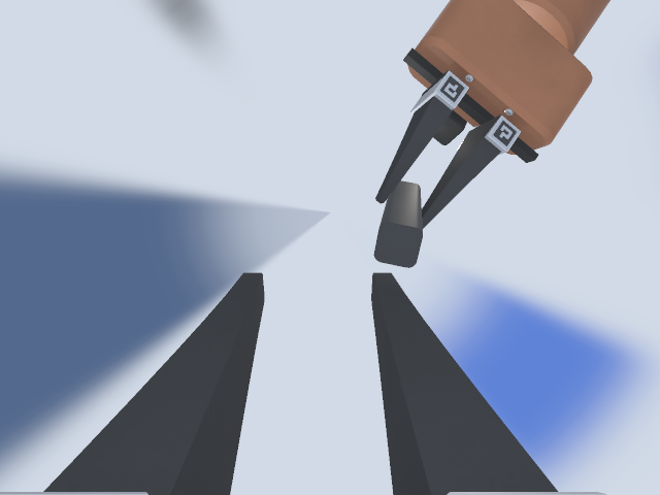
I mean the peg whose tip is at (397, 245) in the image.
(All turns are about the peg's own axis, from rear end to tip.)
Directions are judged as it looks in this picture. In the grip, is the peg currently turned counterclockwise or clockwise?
Counterclockwise
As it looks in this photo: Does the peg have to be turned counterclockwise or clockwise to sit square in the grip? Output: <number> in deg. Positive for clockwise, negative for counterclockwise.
+28.4
